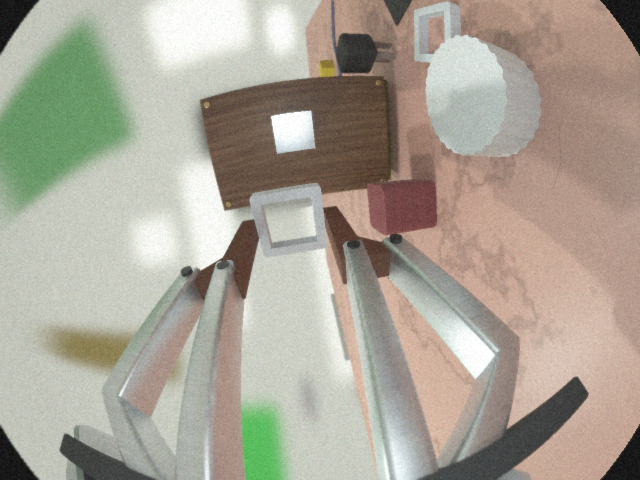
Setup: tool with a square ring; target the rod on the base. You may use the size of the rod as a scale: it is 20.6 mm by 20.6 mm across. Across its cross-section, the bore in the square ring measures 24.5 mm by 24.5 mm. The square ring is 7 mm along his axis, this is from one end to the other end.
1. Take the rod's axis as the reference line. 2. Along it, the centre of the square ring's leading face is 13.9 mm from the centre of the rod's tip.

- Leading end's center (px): (290, 218)
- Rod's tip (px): (293, 132)
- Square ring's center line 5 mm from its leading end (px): (290, 222)
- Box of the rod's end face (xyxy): [271, 110, 315, 153]
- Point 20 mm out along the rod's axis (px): (294, 134)
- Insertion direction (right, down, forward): [-0.13, -0.49, 0.86]
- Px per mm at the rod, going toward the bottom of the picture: 1.9
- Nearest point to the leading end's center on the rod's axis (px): (294, 133)
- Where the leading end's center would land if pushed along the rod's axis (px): (289, 208)

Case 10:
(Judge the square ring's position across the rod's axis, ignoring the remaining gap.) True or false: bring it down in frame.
False
